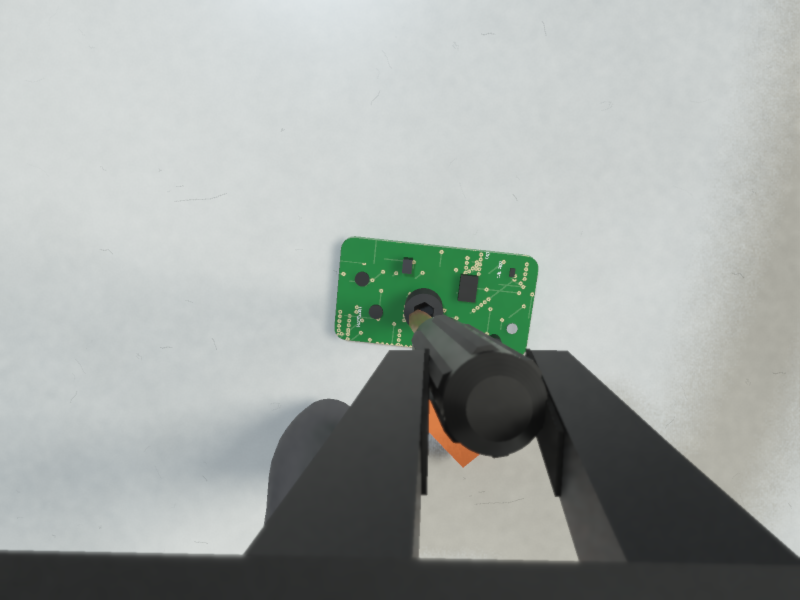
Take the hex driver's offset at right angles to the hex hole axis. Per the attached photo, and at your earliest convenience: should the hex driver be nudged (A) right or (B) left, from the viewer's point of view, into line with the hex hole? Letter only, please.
A
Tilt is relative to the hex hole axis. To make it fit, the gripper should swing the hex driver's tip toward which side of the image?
Right
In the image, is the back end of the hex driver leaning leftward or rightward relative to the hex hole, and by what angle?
Rightward, 4°
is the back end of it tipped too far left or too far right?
right
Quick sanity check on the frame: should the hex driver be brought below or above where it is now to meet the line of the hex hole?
Above
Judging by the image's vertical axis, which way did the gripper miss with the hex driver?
Down
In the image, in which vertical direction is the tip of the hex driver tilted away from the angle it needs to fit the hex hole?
Down
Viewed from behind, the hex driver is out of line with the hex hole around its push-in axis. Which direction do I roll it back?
Clockwise
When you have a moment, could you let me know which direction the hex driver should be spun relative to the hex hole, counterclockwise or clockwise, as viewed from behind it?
Clockwise
